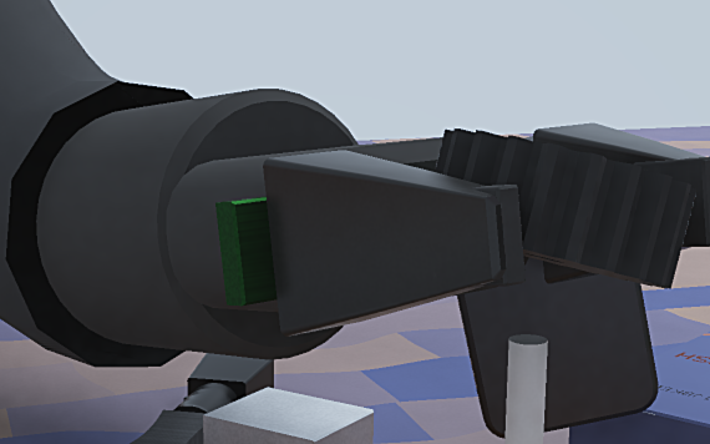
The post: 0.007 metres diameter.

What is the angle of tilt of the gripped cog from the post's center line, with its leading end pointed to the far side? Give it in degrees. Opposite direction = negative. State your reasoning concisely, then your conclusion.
If it were straight, the gripped cog would be seen about 77° from end-on
It's seen about 92° from end-on
Its back end leans 92 - 77 = 15° to the far side, so its leading end points to the near side
Answer: -15

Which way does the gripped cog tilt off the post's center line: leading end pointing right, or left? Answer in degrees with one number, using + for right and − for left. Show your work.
Leading end at (543, 258)
10 mm back along its center line: (558, 203)
If it were straight, that would be at (546, 202)
The difference has a component of 11.8 px right
At about 5.73 px/mm, that's 11.8 / 5.73 = 2.1 mm
Its back end leans asin(2.1 / 10) = 12° that way, so its leading end points left
Answer: -12

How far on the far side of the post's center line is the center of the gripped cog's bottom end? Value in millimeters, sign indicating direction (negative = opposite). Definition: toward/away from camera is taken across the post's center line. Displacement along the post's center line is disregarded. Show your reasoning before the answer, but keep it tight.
Leading end at (543, 258), post at (528, 339)
Gap along the axis ≈ 15.7 mm
Pushed straight on, it lands at (540, 343)
Its miss has a component of 3.2 px to the near side
Scale that way ≈ 1.5 px/mm
Offset = 3.2 / 1.5 = 2.1 mm
Answer: -2.1

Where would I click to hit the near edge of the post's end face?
(528, 344)

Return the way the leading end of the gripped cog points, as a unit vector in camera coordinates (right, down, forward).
[-0.24, 0.97, 0.06]

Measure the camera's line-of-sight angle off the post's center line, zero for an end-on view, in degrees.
74°

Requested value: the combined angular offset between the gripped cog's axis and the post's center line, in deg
18°
